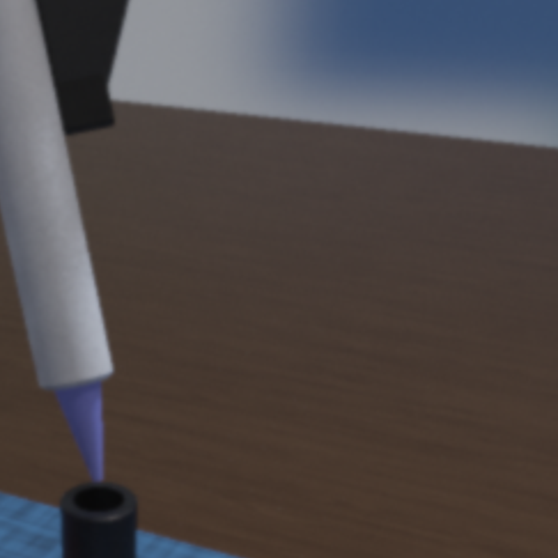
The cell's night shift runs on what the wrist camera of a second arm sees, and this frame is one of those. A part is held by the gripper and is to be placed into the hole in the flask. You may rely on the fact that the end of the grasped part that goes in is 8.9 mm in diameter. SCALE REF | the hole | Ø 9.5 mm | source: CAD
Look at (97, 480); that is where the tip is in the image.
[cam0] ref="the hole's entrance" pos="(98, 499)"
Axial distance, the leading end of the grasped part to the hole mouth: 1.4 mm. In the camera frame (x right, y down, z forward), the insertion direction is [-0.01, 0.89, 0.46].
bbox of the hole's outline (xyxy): [72, 486, 124, 512]
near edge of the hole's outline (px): (98, 512)
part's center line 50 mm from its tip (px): (40, 211)
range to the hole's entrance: 20.7 cm
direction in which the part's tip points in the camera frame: [0.20, 0.97, 0.17]
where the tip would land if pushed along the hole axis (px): (97, 487)
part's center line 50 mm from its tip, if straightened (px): (93, 216)
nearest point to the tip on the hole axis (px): (98, 492)
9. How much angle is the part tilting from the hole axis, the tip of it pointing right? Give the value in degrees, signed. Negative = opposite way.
11
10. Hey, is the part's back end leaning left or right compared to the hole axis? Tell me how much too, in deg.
left, 11 degrees
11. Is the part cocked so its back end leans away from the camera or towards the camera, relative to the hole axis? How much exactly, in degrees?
away, 18 degrees
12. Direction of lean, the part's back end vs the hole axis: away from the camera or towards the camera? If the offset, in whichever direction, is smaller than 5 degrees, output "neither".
away
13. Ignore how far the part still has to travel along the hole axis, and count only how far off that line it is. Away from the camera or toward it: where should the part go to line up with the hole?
Toward it
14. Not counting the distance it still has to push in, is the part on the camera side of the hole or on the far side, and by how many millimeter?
On the far side, 4.6 mm.
